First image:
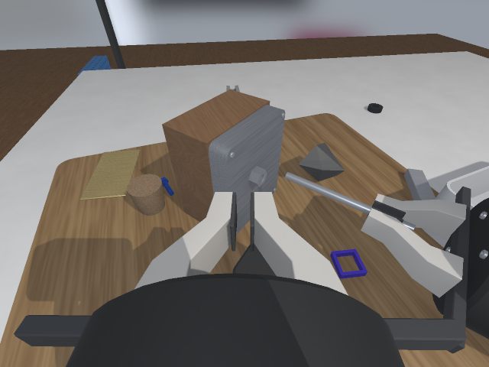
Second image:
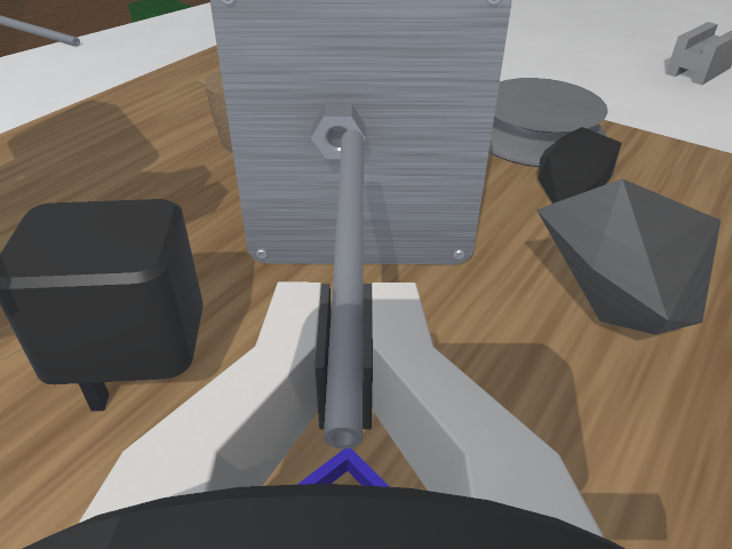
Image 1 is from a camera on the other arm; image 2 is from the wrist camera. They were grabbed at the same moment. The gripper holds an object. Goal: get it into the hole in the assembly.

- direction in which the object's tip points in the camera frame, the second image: [0.01, -0.64, 0.77]
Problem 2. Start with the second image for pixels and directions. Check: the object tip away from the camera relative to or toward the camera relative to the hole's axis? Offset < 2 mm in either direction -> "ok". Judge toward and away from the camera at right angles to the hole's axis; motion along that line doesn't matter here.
toward
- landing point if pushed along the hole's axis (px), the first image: (265, 166)
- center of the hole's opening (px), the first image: (262, 178)
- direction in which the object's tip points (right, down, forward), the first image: [-0.82, -0.39, 0.42]
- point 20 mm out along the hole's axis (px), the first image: (281, 187)
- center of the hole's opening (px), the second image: (338, 138)
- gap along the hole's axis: 21 mm
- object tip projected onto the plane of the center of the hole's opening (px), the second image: (353, 107)
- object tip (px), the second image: (352, 139)
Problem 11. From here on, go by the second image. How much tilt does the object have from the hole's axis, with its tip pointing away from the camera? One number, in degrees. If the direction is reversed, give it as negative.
0.0
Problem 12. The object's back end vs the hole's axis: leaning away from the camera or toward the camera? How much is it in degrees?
0.0°
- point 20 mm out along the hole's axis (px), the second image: (335, 170)
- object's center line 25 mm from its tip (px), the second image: (351, 187)
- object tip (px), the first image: (286, 175)
